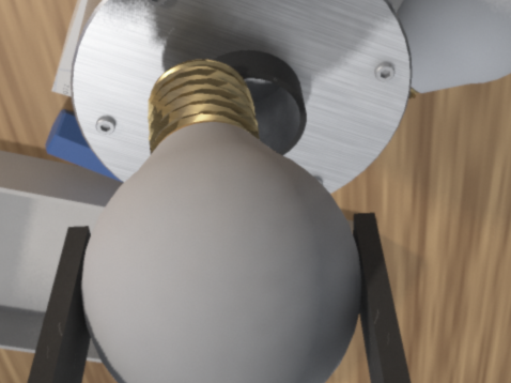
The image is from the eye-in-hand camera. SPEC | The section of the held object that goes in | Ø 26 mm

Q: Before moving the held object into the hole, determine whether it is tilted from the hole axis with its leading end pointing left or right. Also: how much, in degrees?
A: 4° left

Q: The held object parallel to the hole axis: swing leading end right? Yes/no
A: Yes

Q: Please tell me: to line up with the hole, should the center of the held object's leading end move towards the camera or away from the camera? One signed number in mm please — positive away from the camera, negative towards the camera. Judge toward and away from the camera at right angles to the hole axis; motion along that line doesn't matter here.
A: +8.6

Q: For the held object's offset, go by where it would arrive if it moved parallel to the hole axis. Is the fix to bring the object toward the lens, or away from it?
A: Away from the lens, 8.6 mm.

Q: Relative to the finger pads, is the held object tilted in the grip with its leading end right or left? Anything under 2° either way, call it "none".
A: Left
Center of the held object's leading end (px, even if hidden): (199, 100)
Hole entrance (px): (248, 121)
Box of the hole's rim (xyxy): [195, 78, 300, 161]
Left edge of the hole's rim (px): (195, 125)
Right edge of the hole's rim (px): (300, 118)
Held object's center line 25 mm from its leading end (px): (207, 166)
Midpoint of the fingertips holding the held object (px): (223, 243)
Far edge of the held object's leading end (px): (202, 136)
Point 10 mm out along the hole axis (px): (250, 146)
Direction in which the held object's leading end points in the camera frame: [-0.11, -0.58, 0.81]
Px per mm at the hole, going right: 3.9

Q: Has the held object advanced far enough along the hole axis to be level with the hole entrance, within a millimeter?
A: Yes
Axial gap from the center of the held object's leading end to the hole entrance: 0.9 mm
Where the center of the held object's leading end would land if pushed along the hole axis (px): (199, 97)
